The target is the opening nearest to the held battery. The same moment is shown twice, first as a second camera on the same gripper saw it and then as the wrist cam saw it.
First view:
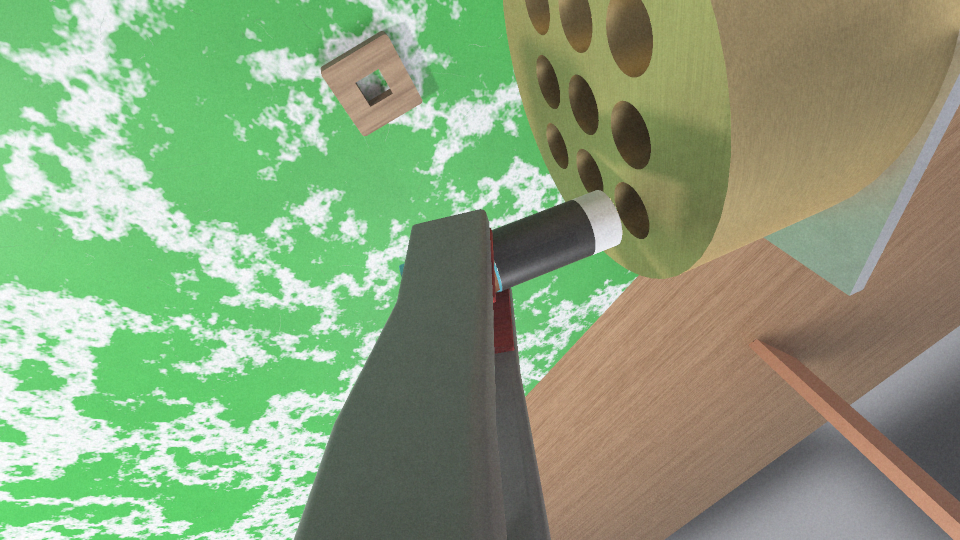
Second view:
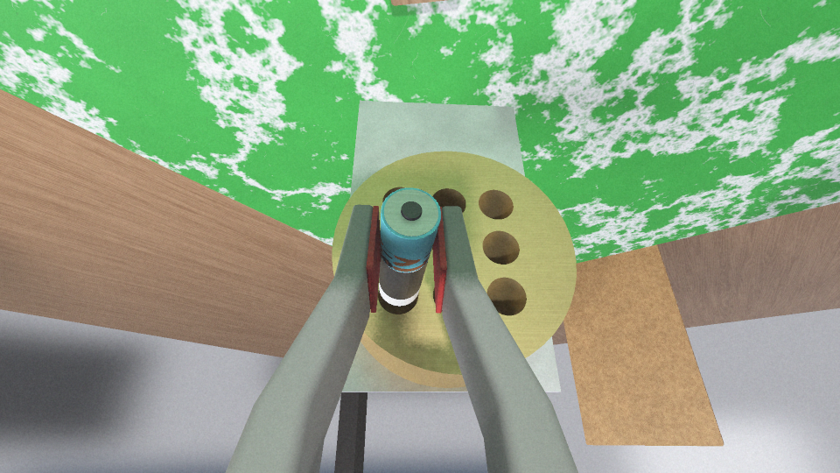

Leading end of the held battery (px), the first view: [606, 217]
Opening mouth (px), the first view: [630, 210]
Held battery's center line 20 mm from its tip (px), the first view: [548, 240]
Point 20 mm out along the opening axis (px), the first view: [573, 235]
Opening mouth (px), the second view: [398, 294]
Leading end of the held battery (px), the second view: [399, 286]
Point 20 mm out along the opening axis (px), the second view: [398, 278]
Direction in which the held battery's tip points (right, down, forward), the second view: [-0.10, 0.47, 0.88]
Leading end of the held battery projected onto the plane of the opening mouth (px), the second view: [399, 292]
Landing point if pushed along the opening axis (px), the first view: [628, 208]
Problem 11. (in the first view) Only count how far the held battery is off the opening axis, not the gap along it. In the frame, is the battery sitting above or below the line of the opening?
Above
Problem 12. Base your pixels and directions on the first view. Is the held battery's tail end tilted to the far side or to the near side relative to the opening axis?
Near side
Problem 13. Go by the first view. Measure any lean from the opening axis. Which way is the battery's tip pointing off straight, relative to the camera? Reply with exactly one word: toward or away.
away
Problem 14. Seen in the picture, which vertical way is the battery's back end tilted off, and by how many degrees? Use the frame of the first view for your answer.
Up, 2°
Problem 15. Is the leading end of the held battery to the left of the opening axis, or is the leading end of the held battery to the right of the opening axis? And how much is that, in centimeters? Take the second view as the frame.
0.04 cm right
